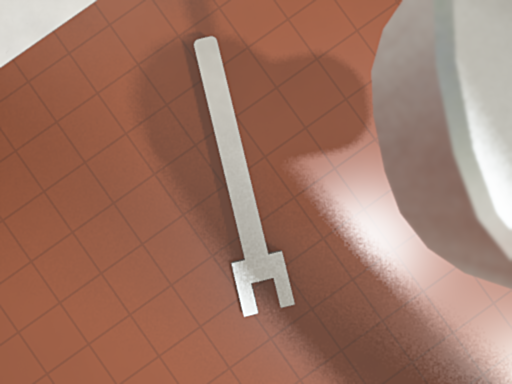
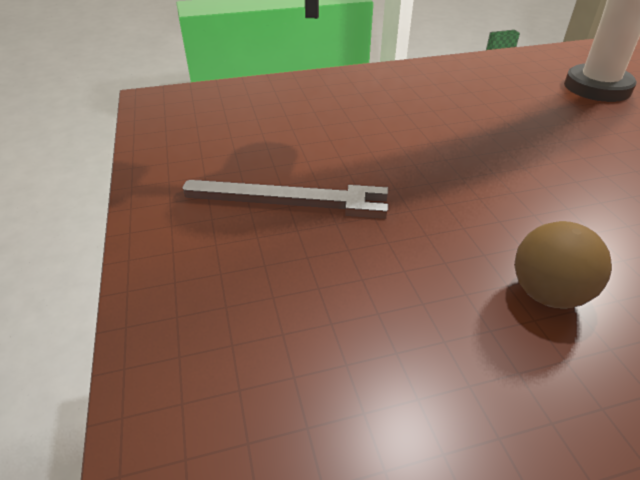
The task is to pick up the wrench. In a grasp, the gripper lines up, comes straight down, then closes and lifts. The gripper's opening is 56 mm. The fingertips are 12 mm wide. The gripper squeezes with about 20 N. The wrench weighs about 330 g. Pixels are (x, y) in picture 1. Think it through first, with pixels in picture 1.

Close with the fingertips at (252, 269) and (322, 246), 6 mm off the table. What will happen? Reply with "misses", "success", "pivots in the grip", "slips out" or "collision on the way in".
Way in: a finger hits the wrench at (253, 278).
Answer: collision on the way in
